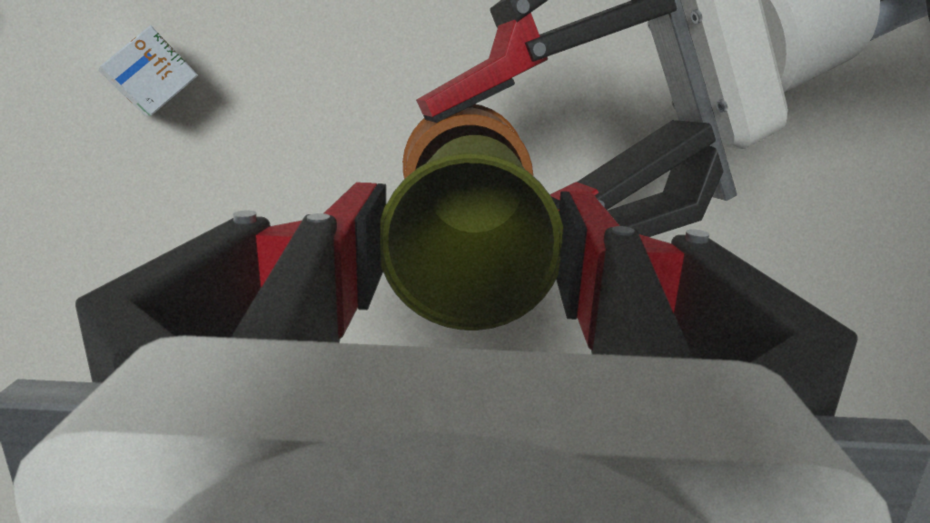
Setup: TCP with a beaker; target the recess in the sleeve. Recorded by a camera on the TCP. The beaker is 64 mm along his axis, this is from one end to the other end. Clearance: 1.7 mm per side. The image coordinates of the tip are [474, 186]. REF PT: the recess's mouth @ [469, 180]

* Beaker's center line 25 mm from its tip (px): [473, 205]
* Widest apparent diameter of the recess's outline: 110 px
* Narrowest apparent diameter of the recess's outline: 108 px
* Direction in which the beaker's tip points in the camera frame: [0.03, -0.37, 0.93]
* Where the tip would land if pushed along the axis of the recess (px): [474, 185]
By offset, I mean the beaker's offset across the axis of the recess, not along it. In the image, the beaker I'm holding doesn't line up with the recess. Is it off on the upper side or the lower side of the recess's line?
lower
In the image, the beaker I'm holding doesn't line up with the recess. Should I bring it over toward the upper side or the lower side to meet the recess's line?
upper
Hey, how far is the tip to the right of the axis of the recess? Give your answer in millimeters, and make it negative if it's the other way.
+2
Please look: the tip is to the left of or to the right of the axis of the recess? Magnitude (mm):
2 mm right
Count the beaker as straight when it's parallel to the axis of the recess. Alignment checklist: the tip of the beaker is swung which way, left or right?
right
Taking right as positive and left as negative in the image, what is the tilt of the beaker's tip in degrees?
6°
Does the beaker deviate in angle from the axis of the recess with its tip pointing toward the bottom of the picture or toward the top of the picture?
Up
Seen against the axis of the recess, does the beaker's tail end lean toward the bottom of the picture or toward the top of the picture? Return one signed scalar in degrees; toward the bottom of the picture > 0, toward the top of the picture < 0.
+2
